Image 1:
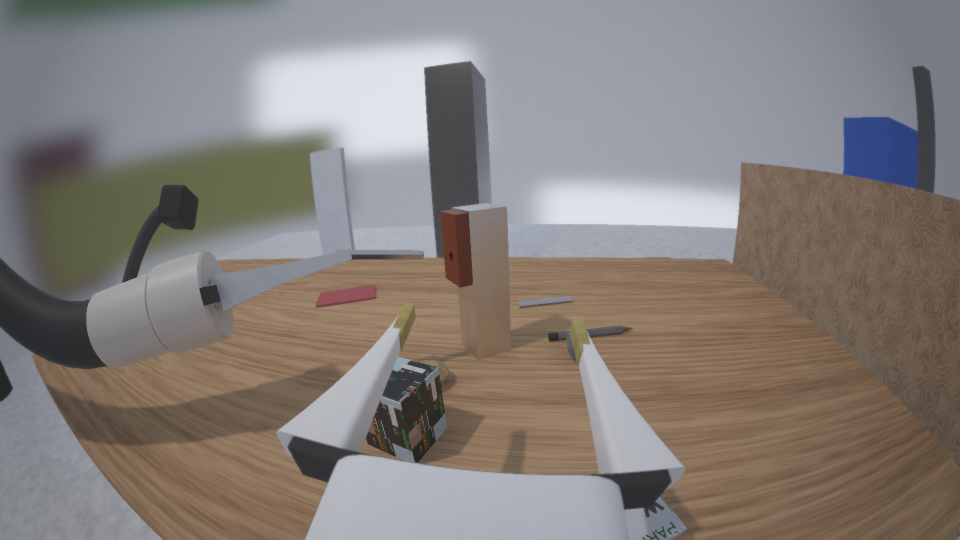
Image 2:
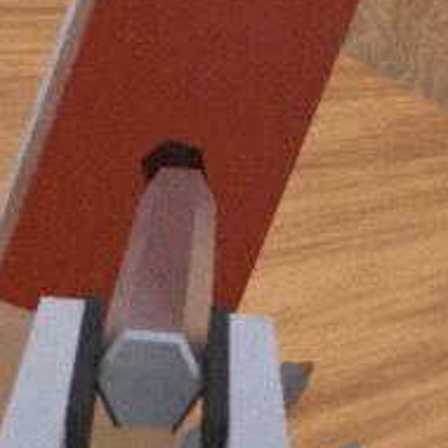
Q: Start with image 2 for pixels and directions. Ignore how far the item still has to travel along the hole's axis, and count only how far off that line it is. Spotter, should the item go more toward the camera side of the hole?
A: No
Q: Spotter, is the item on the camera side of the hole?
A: Yes
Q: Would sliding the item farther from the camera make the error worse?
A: No
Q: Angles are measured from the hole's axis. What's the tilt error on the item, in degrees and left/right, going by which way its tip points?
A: 2° right
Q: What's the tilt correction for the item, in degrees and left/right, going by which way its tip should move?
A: 2° left
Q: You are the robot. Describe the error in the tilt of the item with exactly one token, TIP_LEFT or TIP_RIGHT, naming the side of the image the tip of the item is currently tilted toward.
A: TIP_RIGHT
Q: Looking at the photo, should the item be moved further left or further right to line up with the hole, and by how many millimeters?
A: Further left, 1 mm
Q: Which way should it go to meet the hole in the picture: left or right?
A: Left
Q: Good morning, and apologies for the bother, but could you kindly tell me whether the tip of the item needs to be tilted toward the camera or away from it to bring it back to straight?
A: Toward
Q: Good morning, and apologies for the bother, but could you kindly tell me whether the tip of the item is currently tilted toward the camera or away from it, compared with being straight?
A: Away
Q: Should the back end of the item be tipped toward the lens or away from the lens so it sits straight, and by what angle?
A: Away from the lens, 11°
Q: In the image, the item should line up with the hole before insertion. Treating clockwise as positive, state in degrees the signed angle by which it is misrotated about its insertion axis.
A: -15°
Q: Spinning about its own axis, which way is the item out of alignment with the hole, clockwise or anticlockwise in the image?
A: It's out anticlockwise.
